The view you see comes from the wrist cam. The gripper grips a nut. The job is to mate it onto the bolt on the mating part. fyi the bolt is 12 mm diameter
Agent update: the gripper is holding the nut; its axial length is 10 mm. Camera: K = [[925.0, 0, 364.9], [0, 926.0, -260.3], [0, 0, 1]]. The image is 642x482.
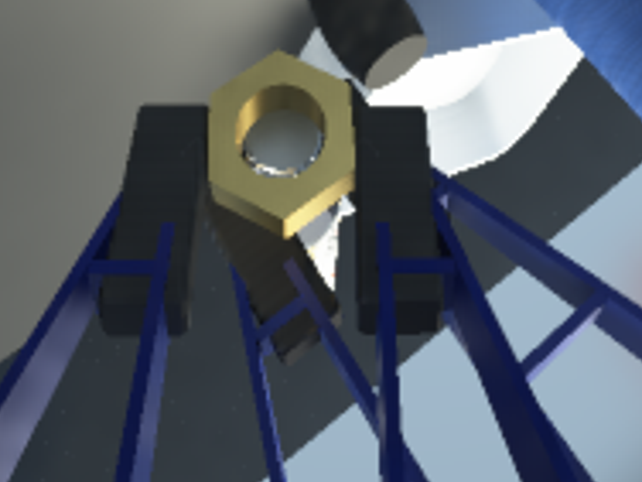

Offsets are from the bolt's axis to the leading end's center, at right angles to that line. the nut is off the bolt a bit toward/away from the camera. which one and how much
toward, 4 mm
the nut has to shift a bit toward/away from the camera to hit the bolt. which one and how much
away, 4 mm
